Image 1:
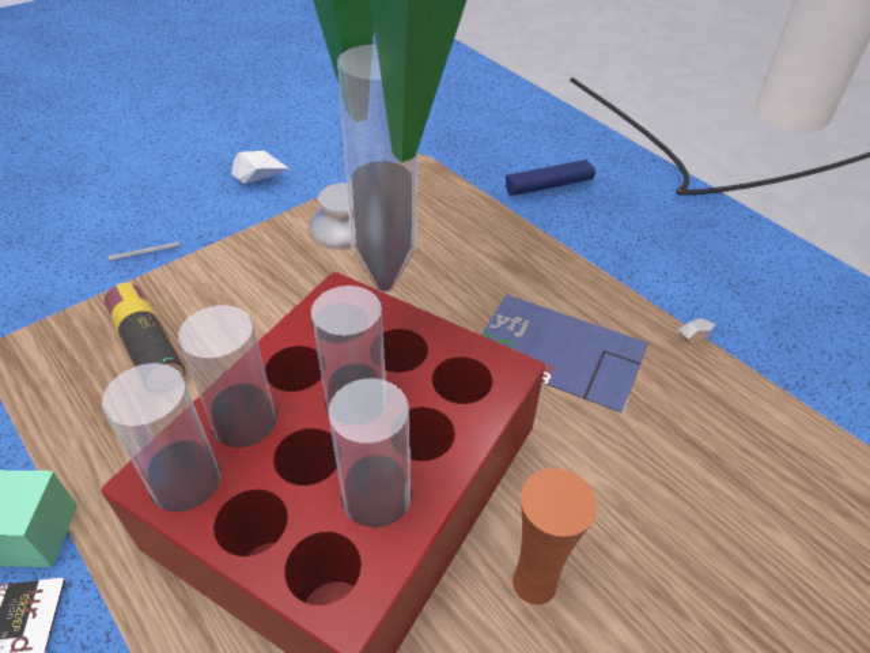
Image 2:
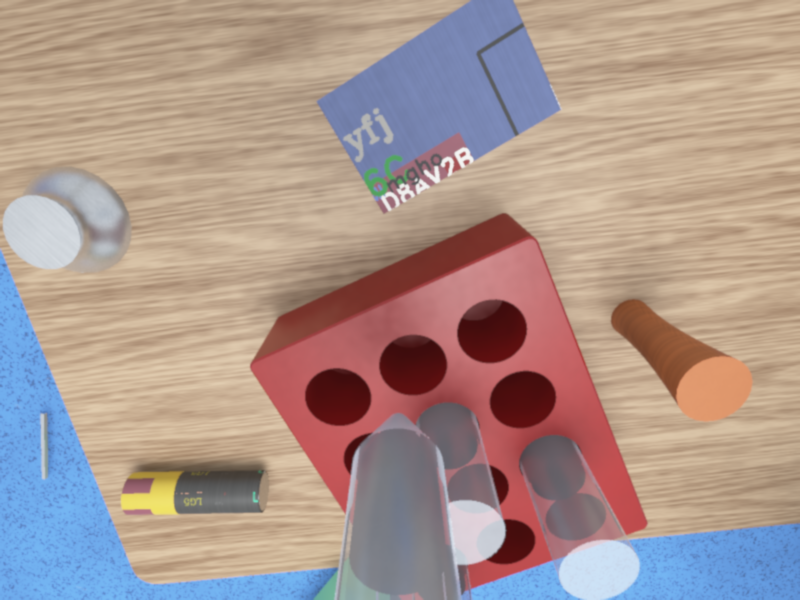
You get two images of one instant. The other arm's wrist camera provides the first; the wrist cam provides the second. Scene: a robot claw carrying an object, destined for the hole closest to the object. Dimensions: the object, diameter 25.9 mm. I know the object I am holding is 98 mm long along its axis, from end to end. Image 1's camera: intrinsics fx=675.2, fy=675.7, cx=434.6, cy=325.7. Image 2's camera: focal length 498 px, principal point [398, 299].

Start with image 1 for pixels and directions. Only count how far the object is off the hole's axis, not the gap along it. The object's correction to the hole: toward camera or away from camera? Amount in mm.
Toward camera, 4 mm.
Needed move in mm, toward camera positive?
4 mm
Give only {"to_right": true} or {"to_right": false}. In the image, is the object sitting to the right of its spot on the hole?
{"to_right": false}
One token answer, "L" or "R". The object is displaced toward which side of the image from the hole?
L
